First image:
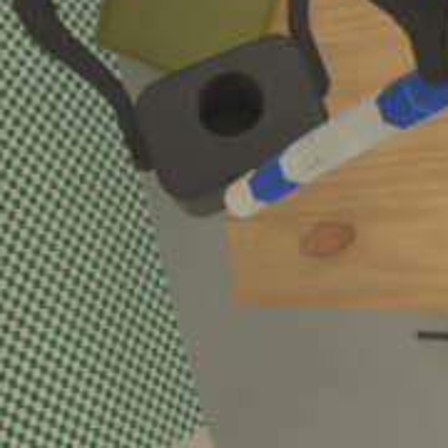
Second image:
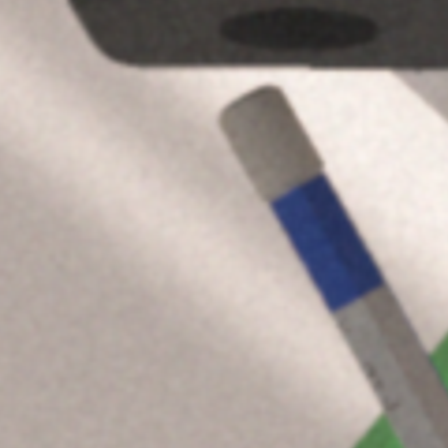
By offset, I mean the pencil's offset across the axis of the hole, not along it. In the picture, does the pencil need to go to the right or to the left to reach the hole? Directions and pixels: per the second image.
It needs to go to the right.

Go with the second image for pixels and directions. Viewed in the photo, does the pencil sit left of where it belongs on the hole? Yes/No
Yes

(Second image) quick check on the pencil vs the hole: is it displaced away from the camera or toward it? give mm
away from the camera, 24.2 mm

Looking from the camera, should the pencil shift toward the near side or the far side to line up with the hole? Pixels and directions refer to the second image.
Near side

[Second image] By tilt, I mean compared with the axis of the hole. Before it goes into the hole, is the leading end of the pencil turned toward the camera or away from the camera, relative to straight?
toward

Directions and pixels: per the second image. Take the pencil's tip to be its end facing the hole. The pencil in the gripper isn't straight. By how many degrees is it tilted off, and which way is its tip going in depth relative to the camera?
2°, tip toward the camera

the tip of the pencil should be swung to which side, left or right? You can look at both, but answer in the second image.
right

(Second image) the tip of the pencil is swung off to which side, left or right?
left

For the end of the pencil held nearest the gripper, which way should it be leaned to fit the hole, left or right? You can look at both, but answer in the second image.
left
